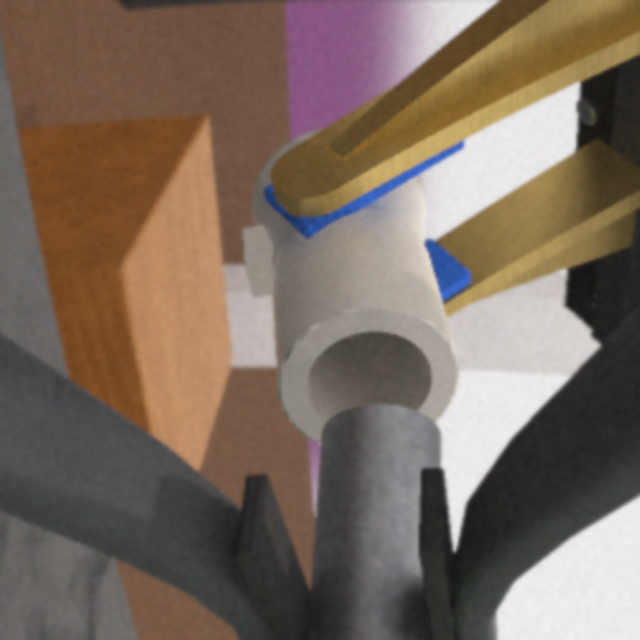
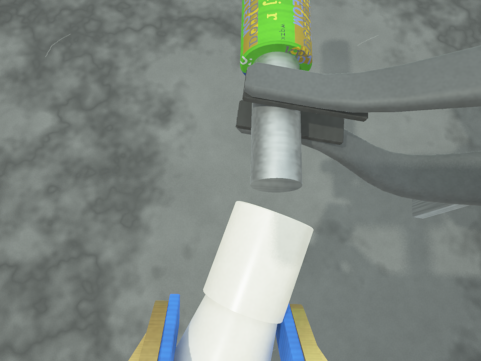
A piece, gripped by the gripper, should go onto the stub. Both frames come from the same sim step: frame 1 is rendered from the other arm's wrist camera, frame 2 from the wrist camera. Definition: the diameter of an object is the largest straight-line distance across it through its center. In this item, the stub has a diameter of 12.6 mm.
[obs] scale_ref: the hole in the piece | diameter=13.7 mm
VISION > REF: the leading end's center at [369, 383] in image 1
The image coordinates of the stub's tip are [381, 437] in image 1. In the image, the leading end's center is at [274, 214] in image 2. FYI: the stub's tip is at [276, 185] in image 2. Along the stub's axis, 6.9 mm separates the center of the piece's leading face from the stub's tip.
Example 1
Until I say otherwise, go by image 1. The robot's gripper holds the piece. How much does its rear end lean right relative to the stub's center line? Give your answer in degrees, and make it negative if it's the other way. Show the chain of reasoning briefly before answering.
Leading end at [369, 383]
30 mm back along its center line: [346, 248]
If it were straight, that would be at [383, 187]
The difference has a component of 33.4 px left
At about 7.95 px/mm, that's 33.4 / 7.95 = 4.2 mm
Its rear end leans asin(4.2 / 30) = 8° that way, so its leading end points right
So: -8
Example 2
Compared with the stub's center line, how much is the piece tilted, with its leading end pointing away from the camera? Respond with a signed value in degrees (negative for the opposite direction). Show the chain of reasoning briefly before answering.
Leading end at [369, 383]
30 mm back along its center line: [346, 248]
If it were straight, that would be at [383, 187]
The difference has a component of 51.8 px away from the camera
At about 5.29 px/mm, that's 51.8 / 5.29 = 9.8 mm
Its rear end leans asin(9.8 / 30) = 19° that way, so its leading end points toward the camera
So: -19
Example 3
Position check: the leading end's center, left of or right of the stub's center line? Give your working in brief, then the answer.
Leading end at [369, 383], stub at [381, 437]
Gap along the axis ≈ 6.9 mm
Pushed straight on, it lands at [366, 438]
Its miss has a component of 15.2 px left
Scale that way ≈ 9.55 px/mm
Offset = 15.2 / 9.55 = 1.6 mm
So: left
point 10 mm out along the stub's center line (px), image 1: [385, 359]
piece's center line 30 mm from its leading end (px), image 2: [231, 336]
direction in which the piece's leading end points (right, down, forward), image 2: [0.35, -0.93, 0.12]
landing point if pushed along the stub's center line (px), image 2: [274, 187]
